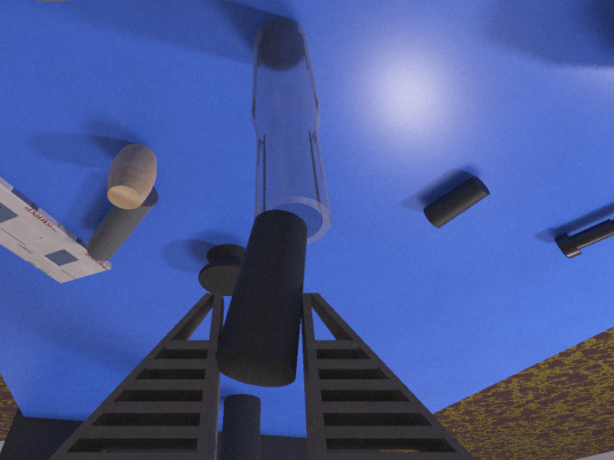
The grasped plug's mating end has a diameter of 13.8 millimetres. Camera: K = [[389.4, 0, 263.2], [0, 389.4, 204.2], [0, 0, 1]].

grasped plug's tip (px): x=280, y=228
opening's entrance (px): x=292, y=223
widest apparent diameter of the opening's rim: 60 px
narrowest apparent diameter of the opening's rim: 38 px
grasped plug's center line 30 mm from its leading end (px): x=257, y=354
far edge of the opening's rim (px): x=293, y=241
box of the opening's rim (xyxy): [262, 202, 322, 241]
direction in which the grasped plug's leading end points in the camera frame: [0.17, -0.71, 0.68]
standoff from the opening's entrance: 5 mm
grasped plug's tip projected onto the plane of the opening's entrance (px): x=279, y=212
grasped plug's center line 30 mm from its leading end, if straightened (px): x=285, y=357

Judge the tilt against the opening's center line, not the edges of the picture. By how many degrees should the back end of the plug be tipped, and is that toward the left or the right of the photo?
9.5°, toward the right.

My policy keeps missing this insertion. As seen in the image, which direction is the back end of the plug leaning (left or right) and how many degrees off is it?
Left, 9.5 degrees

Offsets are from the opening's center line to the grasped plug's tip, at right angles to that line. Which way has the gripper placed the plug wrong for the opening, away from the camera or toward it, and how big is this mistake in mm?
Toward the camera, 4 mm.

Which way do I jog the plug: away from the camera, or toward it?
away

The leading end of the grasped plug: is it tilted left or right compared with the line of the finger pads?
right

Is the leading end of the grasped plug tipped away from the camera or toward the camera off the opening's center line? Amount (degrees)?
away, 1.1 degrees

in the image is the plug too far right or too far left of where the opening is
too far left

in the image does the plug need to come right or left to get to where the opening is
right
